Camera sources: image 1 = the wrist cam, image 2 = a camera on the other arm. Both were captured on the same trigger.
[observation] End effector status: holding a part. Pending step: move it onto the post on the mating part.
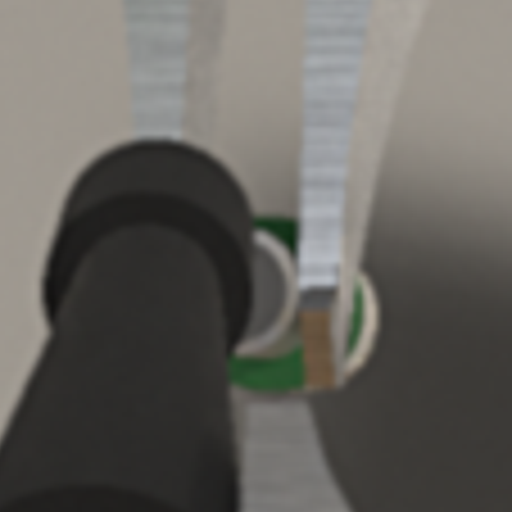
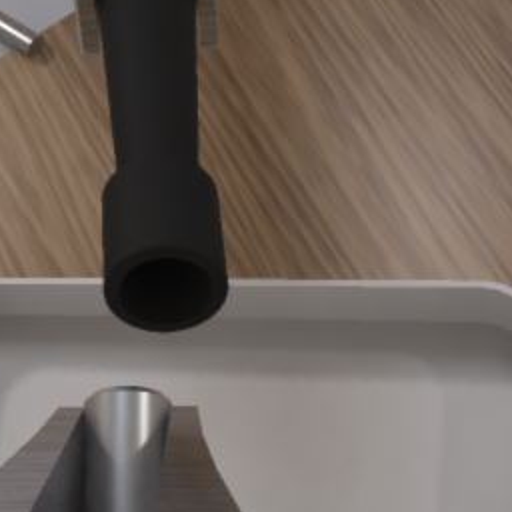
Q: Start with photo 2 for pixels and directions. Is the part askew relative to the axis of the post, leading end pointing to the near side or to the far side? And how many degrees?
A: 20° to the near side
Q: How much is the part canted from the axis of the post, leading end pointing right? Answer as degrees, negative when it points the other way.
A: +3
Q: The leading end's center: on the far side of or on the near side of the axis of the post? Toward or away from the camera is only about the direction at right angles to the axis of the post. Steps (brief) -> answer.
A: Leading end at (166, 292), post at (128, 397)
Gap along the axis ≈ 13.6 mm
Pushed straight on, it lands at (166, 386)
Its miss has a component of 11.4 px to the near side
Scale that way ≈ 2.29 px/mm
Offset = 11.4 / 2.29 = 5.0 mm
Answer: near side
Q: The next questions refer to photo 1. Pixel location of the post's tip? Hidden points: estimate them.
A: (234, 289)
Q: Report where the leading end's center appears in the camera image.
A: (157, 232)
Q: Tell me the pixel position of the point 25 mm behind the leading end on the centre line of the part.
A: (143, 321)
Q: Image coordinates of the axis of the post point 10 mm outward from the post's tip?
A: (223, 285)
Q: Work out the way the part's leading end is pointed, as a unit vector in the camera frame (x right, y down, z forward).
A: [-0.03, -0.36, 0.93]
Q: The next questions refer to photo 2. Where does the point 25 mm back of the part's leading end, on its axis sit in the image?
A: (158, 170)
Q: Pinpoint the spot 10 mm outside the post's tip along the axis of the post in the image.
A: (129, 329)
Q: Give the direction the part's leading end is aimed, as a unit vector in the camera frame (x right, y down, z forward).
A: [0.07, 0.82, -0.56]
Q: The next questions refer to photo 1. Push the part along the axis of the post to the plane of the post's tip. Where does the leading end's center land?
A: (176, 241)
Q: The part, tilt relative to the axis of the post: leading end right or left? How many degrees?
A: 4° left
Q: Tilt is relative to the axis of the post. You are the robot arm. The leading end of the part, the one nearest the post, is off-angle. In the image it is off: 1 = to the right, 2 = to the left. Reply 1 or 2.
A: 2
